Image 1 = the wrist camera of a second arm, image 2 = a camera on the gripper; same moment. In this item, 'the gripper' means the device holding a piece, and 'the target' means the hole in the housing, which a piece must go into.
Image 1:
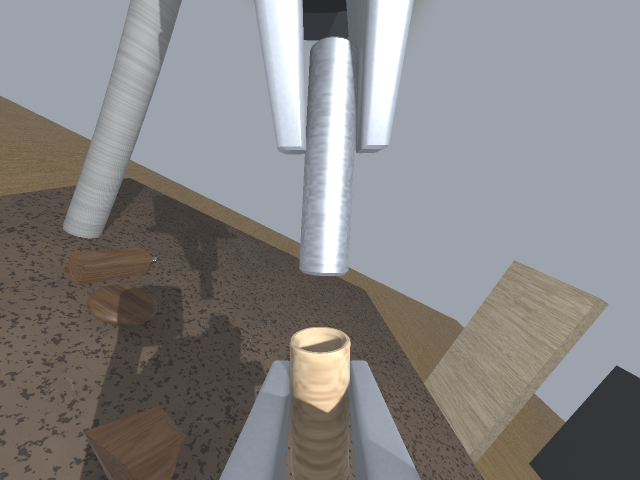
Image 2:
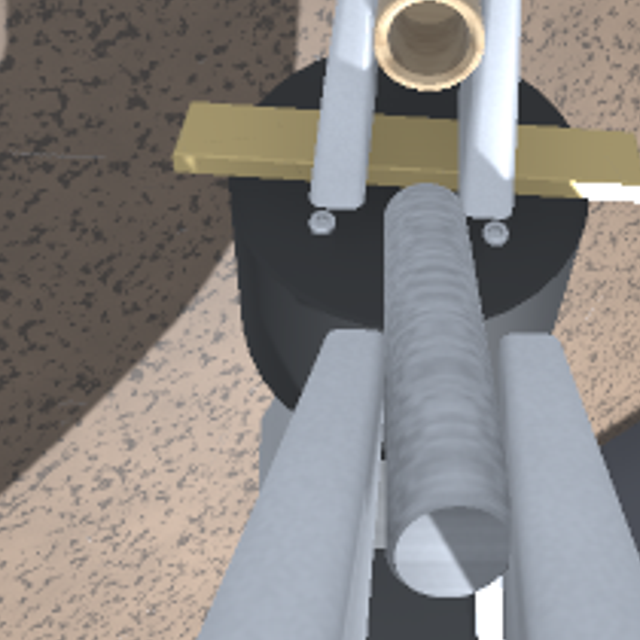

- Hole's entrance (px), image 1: (319, 338)
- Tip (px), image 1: (323, 272)
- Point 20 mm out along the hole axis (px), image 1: (319, 274)
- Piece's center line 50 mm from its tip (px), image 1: (334, 60)
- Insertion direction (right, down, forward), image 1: [0.00, 0.99, 0.11]
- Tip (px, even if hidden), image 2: (424, 216)
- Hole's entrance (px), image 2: (428, 41)
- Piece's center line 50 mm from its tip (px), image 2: (451, 531)
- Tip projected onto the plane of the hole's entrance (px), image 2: (425, 127)
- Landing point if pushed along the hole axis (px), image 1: (323, 369)
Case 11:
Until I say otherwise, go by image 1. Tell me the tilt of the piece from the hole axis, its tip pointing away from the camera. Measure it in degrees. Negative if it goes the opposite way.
-4.9
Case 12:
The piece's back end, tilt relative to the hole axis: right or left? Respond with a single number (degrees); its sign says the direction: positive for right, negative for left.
2.9
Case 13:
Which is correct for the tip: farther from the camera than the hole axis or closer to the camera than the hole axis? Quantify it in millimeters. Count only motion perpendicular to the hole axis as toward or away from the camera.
Closer, 16 mm
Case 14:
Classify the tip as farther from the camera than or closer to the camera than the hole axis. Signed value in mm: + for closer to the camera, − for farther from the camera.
16
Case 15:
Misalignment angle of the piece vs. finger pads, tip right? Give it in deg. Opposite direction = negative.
-5.0
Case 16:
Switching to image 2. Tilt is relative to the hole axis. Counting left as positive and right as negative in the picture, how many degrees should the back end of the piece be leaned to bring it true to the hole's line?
3.3°
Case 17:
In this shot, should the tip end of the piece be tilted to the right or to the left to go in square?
It should be tilted to the right.
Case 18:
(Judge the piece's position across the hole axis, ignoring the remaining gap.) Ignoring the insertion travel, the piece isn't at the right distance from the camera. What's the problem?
It's too far from the camera.
